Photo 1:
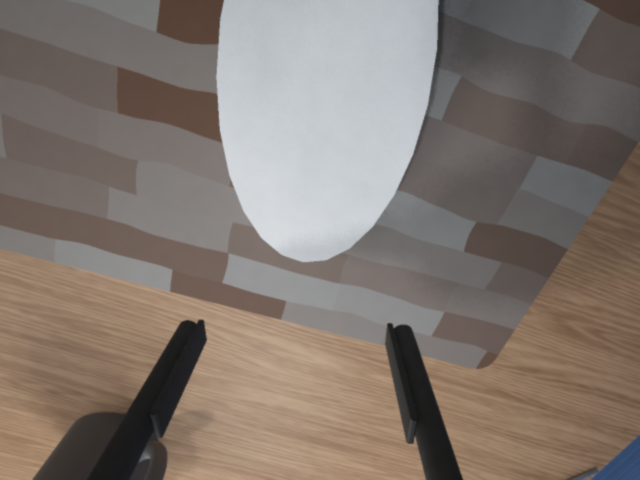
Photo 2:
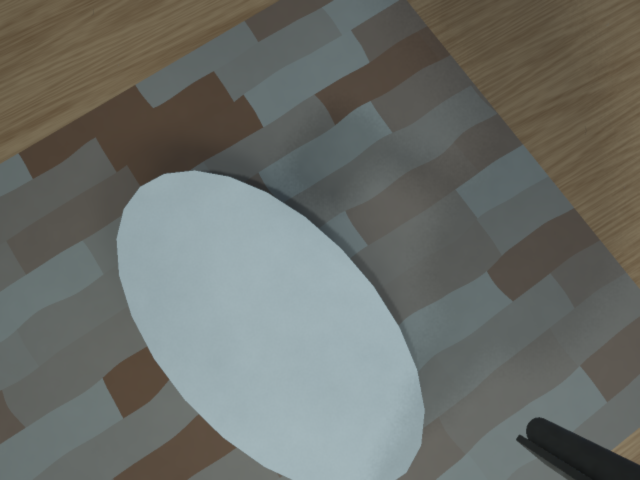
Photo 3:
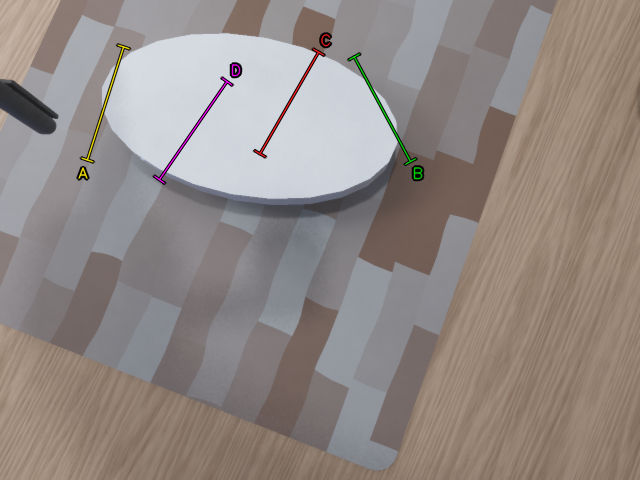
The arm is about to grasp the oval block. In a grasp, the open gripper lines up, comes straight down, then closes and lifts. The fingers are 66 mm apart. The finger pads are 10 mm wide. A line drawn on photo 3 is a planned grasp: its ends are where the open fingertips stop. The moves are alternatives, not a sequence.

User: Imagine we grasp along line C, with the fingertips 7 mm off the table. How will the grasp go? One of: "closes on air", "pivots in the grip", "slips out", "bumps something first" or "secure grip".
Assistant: bumps something first

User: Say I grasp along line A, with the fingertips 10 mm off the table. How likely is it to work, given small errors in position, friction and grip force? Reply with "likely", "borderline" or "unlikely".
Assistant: unlikely
